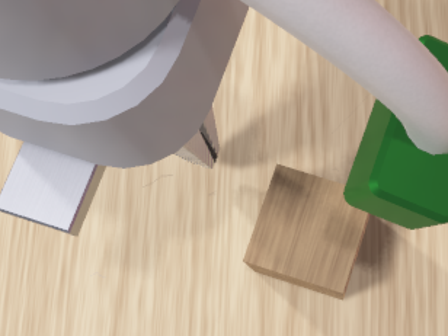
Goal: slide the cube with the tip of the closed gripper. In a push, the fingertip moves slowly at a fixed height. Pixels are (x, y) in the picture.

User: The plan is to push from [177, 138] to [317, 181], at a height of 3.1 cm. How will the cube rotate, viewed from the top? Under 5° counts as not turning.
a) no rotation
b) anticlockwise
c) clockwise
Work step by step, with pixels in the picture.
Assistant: In the picture, it goes mostly right.
The center of mass is at [311, 234]. Projected to the push's height, it's at [309, 229].
The push's line passes above the center of mass.
Pushing right, above the center of mass, turns it clockwise.
Answer: c
